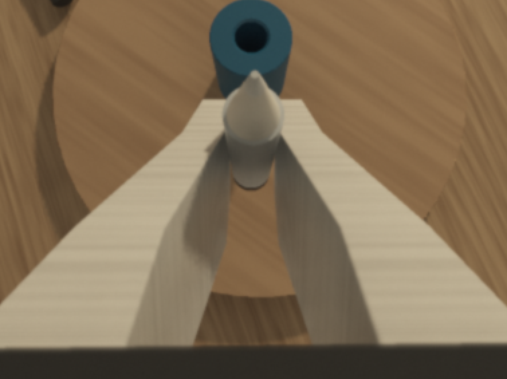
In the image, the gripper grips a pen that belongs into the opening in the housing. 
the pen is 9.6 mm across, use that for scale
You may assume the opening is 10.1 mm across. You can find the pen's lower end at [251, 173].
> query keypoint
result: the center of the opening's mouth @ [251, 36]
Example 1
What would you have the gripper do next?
Move the pen 43.0 mm up in the image. Then guide it straight in.
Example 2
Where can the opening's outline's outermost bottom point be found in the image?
[250, 52]
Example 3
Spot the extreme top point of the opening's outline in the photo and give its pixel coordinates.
[251, 20]
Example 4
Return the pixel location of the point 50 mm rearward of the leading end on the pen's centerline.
[252, 134]
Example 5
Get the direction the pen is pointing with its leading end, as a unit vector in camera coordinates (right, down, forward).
[-0.03, 0.25, 0.97]
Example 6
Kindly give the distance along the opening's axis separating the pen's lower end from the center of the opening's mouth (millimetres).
13.8 mm
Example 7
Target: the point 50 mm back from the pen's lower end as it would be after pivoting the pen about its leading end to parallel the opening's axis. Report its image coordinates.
[250, 142]
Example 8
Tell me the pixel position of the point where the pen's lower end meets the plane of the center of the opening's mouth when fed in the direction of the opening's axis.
[251, 178]
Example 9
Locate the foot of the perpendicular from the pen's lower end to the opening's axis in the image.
[250, 19]
